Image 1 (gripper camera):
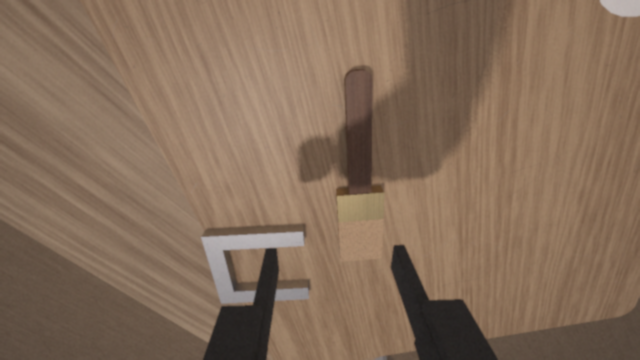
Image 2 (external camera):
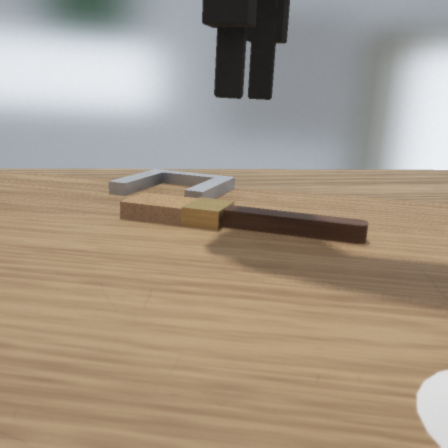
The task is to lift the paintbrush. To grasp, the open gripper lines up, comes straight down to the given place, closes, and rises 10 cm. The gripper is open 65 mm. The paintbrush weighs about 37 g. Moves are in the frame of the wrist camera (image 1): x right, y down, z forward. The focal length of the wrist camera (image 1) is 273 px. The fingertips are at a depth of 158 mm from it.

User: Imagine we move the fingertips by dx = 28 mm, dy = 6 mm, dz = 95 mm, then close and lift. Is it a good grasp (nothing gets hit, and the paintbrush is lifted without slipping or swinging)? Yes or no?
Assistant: Yes

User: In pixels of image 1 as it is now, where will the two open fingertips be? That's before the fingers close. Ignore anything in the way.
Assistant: (324, 234) and (394, 233)

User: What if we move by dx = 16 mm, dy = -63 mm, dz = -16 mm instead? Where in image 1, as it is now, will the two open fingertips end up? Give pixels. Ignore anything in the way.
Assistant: (305, 145) and (430, 142)

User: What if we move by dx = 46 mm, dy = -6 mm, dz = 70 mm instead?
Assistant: (346, 227) and (424, 225)
